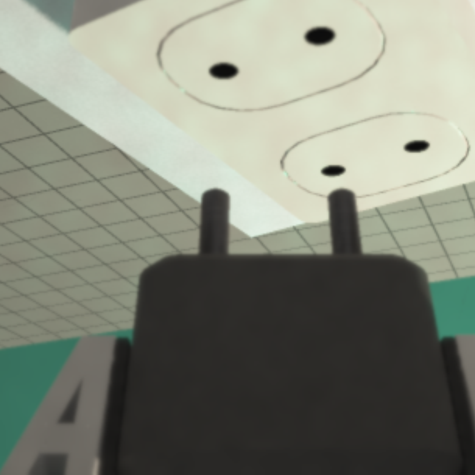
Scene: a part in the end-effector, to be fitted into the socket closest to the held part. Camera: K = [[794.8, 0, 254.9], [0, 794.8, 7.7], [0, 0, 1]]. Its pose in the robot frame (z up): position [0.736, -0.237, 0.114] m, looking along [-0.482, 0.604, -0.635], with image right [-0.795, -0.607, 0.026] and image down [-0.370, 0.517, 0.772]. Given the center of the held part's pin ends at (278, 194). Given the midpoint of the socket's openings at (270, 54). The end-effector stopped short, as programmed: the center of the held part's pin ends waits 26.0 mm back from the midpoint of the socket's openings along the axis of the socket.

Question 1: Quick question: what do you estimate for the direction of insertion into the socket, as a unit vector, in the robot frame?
[0.00, 0.00, -1.00]
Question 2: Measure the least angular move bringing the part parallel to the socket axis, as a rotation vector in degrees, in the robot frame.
[-7, -7, 0]
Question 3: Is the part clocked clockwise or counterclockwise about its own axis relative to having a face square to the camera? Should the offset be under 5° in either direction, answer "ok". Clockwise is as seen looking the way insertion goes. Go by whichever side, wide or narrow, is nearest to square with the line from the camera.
ok
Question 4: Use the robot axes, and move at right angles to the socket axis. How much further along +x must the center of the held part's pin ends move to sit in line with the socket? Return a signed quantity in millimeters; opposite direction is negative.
0.4
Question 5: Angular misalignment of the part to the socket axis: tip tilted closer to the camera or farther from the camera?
Farther
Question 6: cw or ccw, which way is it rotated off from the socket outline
cw
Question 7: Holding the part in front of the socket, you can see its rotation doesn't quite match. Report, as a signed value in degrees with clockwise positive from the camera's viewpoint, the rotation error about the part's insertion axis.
+31 degrees
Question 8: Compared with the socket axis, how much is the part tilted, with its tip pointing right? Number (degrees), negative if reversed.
1
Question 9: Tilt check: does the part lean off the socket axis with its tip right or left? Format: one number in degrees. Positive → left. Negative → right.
-1
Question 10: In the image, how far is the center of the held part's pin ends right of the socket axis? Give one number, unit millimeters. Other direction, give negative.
0.2
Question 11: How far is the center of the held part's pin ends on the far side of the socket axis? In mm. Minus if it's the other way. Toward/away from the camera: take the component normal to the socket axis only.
0.4
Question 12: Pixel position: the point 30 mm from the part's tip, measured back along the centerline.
(285, 397)
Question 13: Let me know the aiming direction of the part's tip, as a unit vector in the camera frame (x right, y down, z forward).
[-0.01, -0.65, 0.76]
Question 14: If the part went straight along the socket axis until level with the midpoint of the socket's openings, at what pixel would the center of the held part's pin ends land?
(271, 55)
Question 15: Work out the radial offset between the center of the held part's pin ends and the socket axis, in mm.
0.5 mm
